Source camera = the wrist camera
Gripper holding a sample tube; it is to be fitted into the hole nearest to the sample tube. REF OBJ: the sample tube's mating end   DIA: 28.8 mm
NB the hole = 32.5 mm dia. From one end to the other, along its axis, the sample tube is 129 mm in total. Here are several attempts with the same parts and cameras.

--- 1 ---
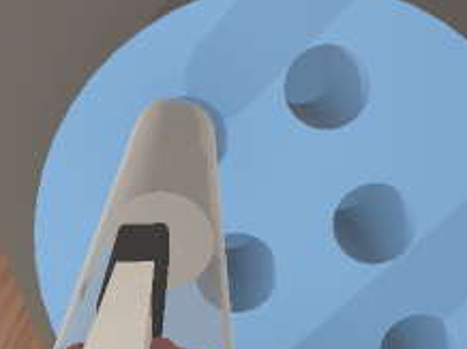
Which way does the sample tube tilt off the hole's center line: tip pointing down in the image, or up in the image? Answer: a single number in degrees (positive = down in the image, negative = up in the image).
-6
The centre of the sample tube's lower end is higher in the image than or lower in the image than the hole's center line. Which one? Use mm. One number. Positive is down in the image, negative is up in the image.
-4.1
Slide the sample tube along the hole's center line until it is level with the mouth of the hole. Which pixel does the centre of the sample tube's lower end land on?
(176,128)
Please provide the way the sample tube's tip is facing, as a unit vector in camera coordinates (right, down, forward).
[-0.01, -0.21, 0.98]

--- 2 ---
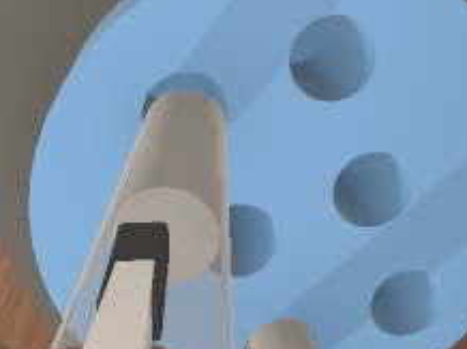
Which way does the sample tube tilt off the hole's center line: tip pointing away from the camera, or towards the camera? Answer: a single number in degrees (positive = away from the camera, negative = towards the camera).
2
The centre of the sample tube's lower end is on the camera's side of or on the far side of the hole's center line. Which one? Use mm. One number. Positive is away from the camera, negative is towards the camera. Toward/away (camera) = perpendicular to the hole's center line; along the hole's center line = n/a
2.3
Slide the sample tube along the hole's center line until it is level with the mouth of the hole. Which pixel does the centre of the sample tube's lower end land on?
(184,121)
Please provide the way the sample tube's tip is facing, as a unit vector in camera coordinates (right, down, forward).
[0.03, -0.24, 0.97]

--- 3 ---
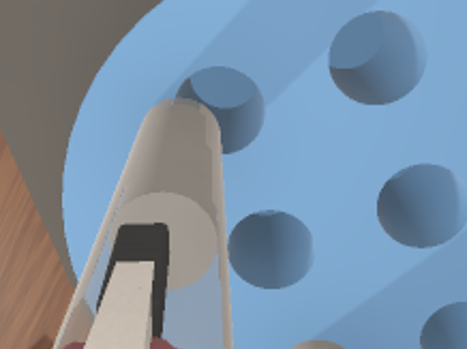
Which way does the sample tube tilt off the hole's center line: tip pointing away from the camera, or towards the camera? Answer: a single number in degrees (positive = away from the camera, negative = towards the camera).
1
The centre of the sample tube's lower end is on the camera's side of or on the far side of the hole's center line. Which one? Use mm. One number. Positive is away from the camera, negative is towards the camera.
12.2
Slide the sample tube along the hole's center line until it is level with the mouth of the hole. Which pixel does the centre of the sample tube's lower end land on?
(180,134)
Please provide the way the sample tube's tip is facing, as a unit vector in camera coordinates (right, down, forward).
[0.01, -0.21, 0.98]

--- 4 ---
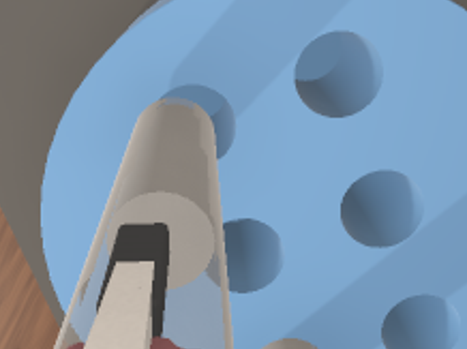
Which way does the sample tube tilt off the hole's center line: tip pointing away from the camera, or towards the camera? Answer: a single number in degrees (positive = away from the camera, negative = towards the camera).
0
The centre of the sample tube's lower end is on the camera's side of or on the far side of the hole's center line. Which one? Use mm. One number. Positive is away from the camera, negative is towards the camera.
0.9
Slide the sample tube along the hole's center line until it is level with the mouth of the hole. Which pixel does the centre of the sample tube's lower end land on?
(175,128)
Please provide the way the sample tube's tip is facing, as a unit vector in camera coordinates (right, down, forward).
[-0.01, -0.21, 0.98]

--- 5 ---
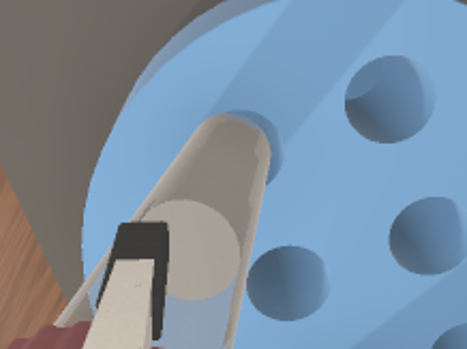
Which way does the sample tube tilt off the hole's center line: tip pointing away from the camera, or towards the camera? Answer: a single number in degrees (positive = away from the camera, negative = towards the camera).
5
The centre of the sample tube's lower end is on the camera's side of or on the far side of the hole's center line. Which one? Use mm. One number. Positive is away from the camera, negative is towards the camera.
-2.4
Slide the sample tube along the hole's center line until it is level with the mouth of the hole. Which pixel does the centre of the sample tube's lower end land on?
(229,148)
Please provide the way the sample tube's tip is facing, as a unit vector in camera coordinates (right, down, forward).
[0.19, -0.16, 0.97]

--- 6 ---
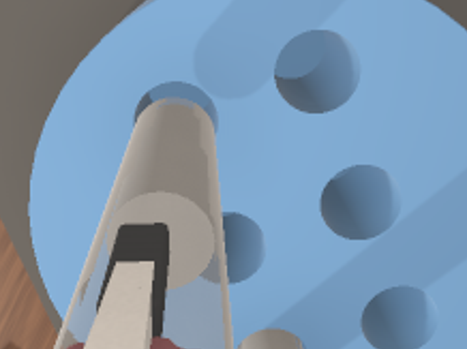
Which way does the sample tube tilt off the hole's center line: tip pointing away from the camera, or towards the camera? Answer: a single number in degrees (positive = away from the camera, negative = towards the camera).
0
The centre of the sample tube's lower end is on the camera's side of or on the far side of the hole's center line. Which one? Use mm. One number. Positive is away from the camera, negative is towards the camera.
0.0
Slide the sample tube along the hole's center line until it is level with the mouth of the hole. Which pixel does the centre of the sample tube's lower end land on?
(176,122)
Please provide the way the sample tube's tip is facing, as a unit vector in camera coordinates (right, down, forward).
[-0.01, -0.21, 0.98]

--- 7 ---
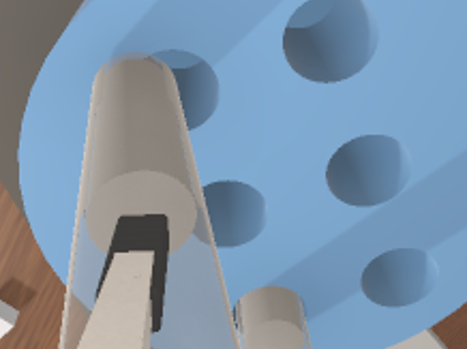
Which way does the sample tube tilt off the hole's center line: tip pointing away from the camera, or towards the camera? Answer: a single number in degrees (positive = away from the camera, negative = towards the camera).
3
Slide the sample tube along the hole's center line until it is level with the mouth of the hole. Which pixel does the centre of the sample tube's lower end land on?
(135,87)
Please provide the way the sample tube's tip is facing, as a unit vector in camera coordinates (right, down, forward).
[-0.14, -0.36, 0.92]

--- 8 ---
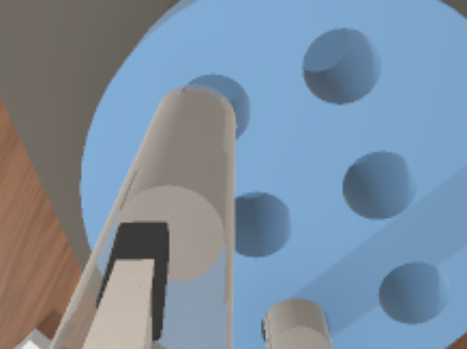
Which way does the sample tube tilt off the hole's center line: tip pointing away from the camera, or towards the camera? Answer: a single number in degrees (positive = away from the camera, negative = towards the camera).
-2
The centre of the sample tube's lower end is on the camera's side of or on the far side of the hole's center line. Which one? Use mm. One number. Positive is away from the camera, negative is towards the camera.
-7.8
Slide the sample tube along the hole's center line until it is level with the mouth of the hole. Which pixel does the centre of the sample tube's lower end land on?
(198,92)
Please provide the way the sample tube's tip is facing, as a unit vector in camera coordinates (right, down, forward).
[0.07, -0.26, 0.96]
